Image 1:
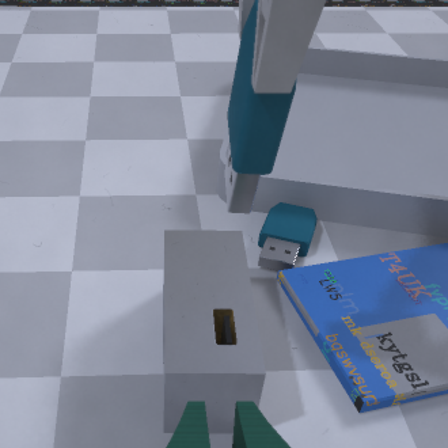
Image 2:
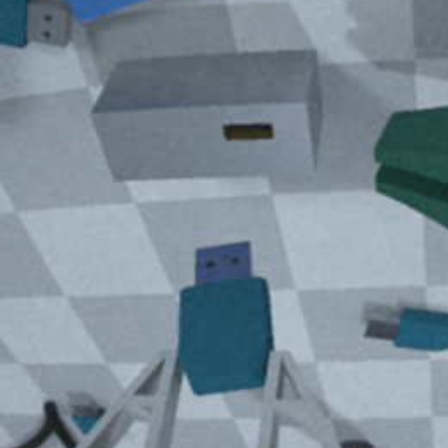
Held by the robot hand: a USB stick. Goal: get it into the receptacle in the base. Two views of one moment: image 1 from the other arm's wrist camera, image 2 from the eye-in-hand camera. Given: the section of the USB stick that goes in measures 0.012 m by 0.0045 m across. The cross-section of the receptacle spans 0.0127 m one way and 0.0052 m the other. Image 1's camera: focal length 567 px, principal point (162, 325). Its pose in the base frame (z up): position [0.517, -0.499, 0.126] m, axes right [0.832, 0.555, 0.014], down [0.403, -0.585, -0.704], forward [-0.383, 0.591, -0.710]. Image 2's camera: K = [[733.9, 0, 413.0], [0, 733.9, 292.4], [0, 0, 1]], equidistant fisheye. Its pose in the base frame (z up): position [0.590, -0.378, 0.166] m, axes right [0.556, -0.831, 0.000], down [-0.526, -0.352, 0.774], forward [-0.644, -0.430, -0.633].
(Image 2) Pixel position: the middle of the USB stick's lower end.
(224, 251)
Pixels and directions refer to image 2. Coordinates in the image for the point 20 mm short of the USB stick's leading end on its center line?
(225, 322)
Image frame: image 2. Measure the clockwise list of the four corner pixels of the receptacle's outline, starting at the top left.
(221, 124), (272, 122), (274, 139), (225, 140)
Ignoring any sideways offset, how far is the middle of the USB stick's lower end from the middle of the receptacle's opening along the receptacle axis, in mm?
39.1 mm
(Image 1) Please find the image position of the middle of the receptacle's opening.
(224, 326)
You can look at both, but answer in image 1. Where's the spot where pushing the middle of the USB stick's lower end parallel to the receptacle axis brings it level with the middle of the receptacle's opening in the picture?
(220, 328)
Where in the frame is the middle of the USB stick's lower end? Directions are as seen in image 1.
(236, 192)
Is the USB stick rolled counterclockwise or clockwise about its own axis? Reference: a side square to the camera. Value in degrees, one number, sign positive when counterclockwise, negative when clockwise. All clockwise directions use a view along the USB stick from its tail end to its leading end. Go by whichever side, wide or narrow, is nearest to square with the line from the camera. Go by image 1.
+12.8
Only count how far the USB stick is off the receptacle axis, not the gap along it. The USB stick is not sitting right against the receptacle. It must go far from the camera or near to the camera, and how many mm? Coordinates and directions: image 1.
Far from the camera, by 1.1 mm.
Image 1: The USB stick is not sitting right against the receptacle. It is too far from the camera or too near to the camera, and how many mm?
Too near to the camera, by 1.1 mm.
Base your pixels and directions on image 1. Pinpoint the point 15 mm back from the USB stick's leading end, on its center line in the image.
(251, 129)
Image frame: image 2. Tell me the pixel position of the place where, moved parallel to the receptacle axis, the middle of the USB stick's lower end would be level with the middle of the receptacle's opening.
(252, 135)
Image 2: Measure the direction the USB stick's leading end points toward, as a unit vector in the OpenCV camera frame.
[-0.19, -0.73, 0.66]
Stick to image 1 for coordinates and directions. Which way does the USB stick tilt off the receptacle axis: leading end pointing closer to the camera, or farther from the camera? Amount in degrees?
10.2° farther
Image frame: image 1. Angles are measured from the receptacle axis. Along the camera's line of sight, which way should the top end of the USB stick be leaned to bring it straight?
Away from the camera
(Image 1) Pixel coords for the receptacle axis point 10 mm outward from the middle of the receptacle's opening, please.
(228, 296)
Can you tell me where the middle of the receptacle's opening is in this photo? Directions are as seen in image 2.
(248, 131)
